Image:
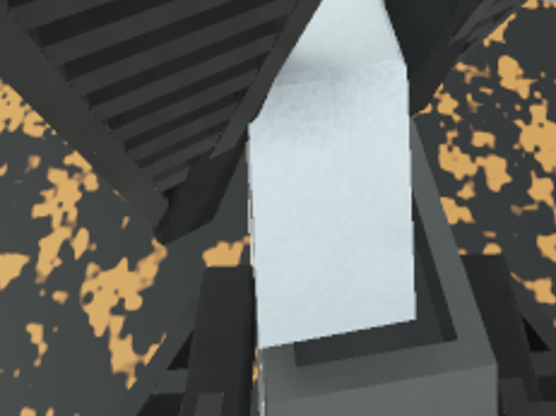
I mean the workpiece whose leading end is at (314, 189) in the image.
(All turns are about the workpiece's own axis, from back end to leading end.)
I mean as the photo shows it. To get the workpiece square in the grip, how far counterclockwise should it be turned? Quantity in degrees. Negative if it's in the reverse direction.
25
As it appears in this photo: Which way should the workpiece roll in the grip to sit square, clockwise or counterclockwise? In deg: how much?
Counterclockwise, 25 deg
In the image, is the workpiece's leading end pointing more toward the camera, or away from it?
Away
